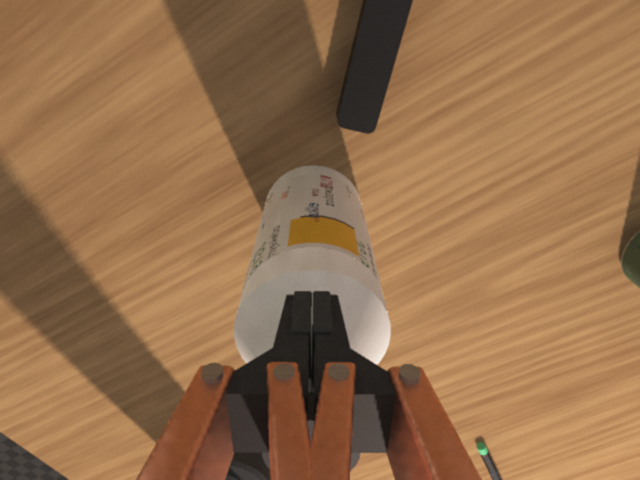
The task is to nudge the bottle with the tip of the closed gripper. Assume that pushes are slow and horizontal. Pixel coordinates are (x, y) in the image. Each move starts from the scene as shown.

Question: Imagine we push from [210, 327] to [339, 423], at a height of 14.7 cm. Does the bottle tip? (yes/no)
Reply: yes

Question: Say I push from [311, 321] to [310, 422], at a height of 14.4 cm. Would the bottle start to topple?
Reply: Yes.
